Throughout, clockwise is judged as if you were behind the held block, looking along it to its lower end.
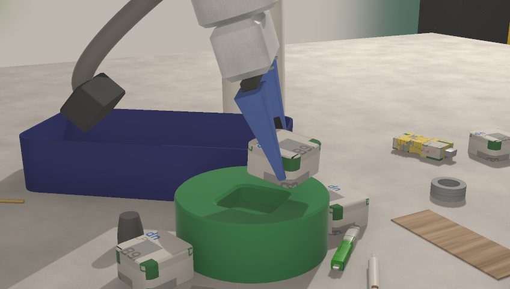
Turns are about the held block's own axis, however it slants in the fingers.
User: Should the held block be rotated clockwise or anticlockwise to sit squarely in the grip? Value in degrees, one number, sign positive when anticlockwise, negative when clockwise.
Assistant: 30
